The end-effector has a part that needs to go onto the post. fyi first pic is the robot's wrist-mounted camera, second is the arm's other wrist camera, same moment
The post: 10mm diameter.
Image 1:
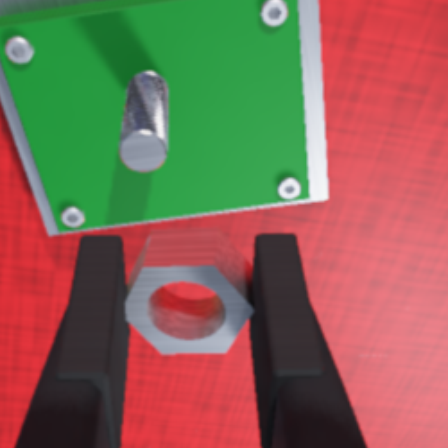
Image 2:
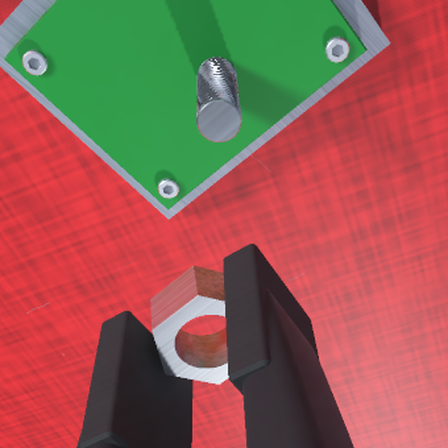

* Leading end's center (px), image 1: (192, 271)
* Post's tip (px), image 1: (142, 152)
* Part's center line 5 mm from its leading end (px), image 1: (188, 294)
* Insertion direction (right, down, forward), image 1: [-0.03, -0.62, 0.78]
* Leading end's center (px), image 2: (203, 309)
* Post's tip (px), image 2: (219, 122)
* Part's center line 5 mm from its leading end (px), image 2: (206, 328)
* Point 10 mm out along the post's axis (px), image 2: (220, 142)
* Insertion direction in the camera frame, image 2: [-0.03, -0.62, 0.78]
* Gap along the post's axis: 47.6 mm
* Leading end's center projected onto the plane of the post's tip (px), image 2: (203, 174)
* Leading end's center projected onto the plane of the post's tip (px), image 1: (190, 115)
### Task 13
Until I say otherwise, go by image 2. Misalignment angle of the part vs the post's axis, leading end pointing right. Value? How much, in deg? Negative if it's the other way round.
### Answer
-5
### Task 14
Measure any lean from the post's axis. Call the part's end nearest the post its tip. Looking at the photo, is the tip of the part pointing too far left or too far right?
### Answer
It's pointing too far left.
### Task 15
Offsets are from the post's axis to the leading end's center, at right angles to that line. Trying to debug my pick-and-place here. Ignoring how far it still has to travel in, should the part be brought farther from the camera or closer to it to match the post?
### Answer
Closer
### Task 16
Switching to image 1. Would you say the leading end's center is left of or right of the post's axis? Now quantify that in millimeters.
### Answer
Right, 9.2 mm
